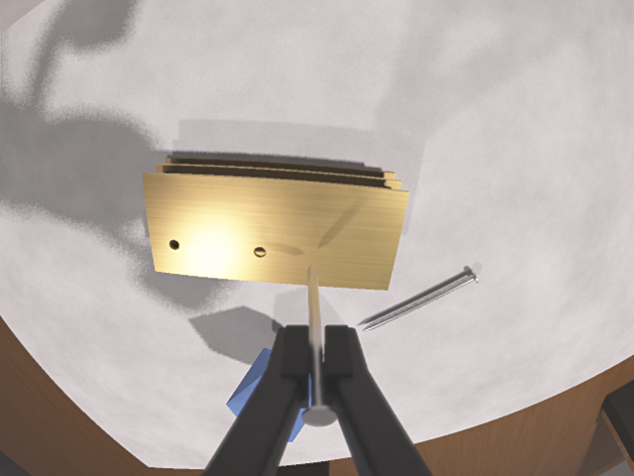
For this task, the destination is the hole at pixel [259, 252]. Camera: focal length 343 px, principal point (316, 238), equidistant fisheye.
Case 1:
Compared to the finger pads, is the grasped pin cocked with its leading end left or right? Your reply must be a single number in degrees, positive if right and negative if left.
-2
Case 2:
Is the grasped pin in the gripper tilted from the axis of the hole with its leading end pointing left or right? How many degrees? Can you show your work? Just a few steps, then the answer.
Leading end at (312, 262)
50 mm back along its center line: (316, 349)
If it were straight, that would be at (310, 349)
The difference has a component of 5.9 px right
At about 3.29 px/mm, that's 5.9 / 3.29 = 1.8 mm
Its rear end leans asin(1.8 / 50) = 2° that way, so its leading end points left
Answer: left, 2 degrees
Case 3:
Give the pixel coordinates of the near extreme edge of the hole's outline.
(260, 246)
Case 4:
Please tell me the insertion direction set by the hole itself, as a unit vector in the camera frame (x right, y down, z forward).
[0.00, -0.46, 0.89]
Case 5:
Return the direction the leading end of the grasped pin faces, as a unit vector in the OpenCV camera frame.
[-0.04, -0.46, 0.89]
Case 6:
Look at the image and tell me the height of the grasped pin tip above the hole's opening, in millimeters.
6.0 mm
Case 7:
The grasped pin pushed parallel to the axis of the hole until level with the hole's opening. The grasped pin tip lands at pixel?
(312, 255)
